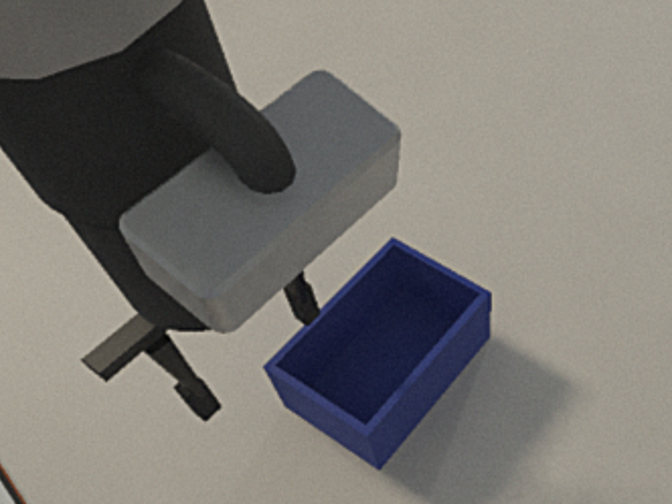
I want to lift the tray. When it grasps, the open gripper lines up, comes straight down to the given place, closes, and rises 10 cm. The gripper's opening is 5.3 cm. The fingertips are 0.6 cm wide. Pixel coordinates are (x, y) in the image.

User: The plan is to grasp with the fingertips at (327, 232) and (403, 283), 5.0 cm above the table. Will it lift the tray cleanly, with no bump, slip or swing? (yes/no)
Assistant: no
